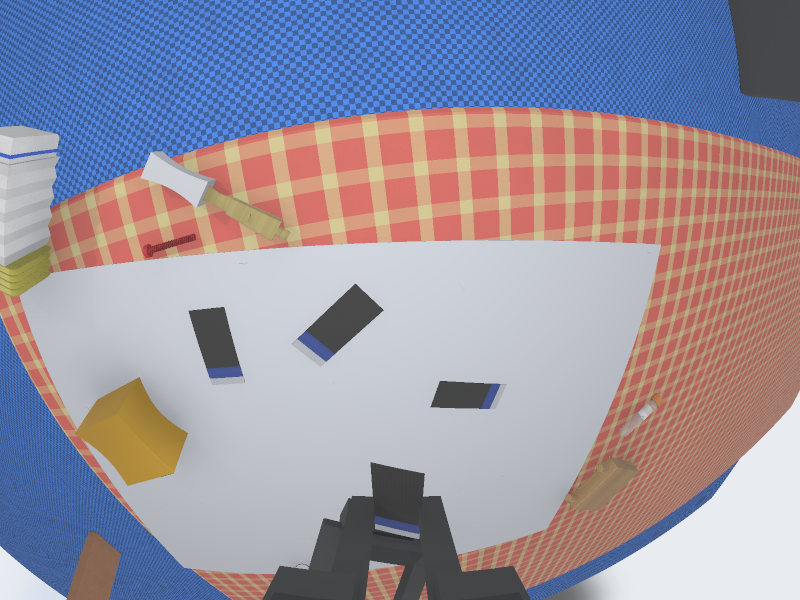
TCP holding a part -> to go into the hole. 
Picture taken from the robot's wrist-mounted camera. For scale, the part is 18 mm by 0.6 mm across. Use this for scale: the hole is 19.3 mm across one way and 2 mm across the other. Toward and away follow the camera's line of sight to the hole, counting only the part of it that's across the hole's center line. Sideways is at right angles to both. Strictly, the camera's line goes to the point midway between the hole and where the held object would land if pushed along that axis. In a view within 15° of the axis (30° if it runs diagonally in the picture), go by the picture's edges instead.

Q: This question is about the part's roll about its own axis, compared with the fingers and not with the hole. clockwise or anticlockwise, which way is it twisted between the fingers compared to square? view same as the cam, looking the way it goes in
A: clockwise
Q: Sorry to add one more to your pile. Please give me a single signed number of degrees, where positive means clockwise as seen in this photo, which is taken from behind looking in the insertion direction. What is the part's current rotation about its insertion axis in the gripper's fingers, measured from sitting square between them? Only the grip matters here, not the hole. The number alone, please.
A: 16
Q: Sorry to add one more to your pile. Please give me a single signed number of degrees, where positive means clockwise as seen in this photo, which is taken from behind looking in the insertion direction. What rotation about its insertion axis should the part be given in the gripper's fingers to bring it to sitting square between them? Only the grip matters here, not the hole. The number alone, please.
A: -16
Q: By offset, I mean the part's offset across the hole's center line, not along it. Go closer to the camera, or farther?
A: Farther.
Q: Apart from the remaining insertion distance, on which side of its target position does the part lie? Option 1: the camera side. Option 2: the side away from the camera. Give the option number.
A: 1
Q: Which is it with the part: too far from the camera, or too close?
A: Too close to the camera, 3.8 mm.
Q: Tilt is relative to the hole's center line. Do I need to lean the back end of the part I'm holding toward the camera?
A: No.
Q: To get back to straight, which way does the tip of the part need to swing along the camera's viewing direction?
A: Toward the camera
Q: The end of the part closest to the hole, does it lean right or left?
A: It leans right.
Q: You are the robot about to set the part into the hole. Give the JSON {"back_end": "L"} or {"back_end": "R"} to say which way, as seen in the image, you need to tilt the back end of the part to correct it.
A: {"back_end": "R"}
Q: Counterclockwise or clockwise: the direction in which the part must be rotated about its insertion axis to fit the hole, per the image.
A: counterclockwise
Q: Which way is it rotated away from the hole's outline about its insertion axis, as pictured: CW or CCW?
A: CW
